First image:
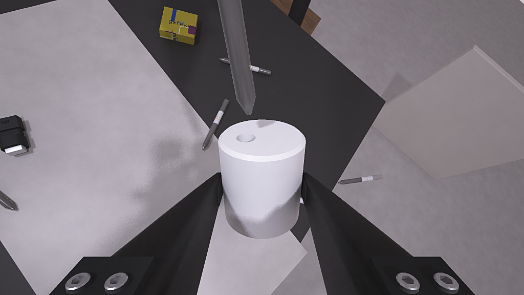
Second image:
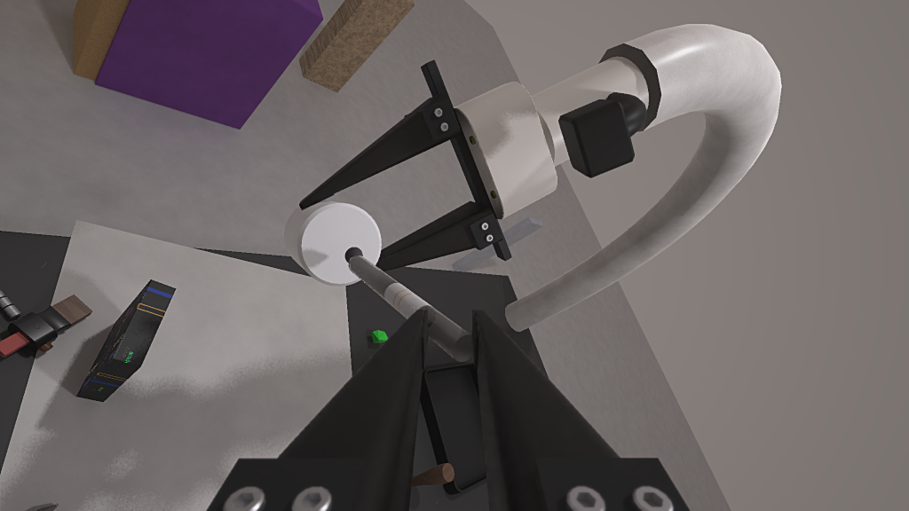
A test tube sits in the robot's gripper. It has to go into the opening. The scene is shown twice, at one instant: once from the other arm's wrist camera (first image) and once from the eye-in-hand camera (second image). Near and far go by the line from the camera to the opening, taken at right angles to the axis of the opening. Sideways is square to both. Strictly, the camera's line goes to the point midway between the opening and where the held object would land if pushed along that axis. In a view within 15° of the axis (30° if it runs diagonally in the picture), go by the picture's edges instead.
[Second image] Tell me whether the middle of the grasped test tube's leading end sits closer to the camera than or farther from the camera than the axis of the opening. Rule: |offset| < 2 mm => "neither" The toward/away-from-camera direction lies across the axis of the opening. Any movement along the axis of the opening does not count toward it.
Closer

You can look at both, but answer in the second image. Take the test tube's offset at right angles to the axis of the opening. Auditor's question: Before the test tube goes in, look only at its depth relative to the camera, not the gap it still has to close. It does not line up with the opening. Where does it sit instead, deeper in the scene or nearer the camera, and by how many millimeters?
Nearer the camera, 3.3 mm

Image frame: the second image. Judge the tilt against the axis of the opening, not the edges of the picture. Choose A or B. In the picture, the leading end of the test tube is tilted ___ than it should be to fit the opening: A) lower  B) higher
B

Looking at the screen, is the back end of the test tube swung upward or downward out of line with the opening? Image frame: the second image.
downward

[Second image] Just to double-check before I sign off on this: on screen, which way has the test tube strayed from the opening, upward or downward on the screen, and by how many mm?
Downward, 2.3 mm

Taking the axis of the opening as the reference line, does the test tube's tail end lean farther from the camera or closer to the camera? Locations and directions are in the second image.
Farther

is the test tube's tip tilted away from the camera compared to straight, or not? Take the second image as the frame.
no

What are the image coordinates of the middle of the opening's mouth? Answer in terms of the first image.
[245, 137]

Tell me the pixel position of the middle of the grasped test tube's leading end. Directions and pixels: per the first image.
[249, 114]

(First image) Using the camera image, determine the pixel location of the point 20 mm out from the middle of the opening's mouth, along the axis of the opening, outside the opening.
[244, 97]

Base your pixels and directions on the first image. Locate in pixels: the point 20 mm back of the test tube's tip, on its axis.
[241, 71]

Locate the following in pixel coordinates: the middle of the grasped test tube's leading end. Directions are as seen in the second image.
[351, 259]

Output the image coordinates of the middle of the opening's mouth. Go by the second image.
[353, 255]

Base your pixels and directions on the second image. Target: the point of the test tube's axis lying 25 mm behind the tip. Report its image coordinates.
[370, 274]

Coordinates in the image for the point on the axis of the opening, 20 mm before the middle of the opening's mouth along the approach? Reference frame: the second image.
[365, 261]

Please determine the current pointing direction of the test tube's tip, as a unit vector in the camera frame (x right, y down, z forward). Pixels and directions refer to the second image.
[-0.53, -0.26, 0.81]

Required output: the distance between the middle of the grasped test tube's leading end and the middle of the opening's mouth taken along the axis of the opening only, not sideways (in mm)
10.6

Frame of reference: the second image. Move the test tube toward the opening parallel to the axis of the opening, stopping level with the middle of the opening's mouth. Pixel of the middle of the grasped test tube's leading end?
[346, 256]

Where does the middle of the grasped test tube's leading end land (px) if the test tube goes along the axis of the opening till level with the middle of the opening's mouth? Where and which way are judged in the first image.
[249, 134]
